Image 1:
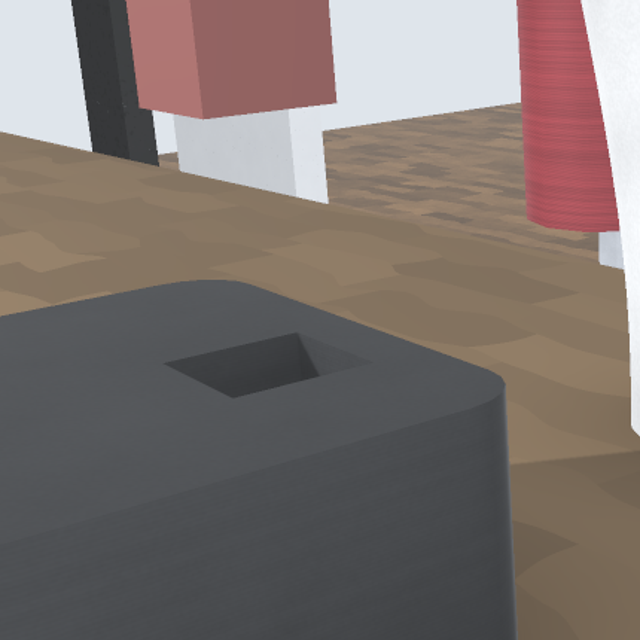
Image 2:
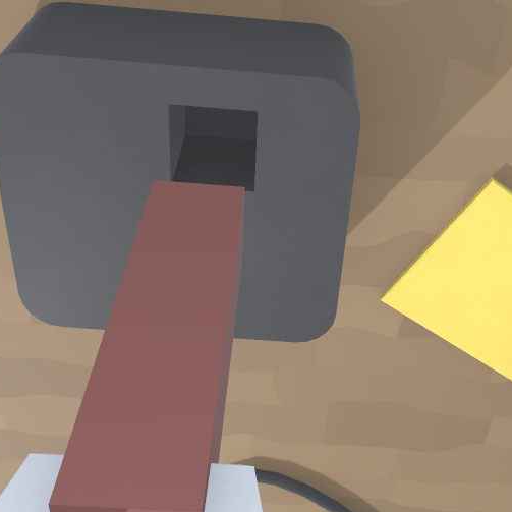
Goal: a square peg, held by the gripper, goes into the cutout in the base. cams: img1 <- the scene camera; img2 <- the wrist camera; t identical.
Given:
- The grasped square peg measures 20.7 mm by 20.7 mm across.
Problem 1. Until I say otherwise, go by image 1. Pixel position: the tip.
(237, 105)
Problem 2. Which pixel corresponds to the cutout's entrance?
(267, 362)
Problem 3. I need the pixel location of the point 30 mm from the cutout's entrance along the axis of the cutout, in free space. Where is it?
(246, 167)
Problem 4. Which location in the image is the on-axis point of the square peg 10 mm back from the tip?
(229, 33)
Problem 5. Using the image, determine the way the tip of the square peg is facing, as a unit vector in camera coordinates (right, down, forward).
[0.04, 0.94, 0.33]
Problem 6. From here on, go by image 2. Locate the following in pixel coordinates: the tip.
(199, 223)
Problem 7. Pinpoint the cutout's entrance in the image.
(213, 149)
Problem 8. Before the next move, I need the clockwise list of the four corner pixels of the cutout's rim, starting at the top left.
(168, 103), (257, 111), (254, 191), (170, 185)
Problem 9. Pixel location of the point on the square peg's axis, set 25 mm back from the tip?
(187, 282)
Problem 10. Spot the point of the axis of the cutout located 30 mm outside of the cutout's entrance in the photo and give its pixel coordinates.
(201, 202)
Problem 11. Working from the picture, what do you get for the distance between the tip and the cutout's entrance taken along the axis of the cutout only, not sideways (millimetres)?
39.0
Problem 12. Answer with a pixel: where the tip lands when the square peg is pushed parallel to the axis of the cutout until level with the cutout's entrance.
(214, 151)
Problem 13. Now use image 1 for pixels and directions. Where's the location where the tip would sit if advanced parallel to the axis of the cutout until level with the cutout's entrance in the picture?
(265, 364)
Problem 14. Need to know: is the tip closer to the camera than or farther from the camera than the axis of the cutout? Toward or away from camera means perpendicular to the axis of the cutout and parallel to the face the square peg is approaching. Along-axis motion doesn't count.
Closer
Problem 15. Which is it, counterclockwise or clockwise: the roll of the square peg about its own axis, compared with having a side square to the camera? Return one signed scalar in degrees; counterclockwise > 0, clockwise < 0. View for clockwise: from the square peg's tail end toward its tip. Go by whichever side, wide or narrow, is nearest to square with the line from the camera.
26.5
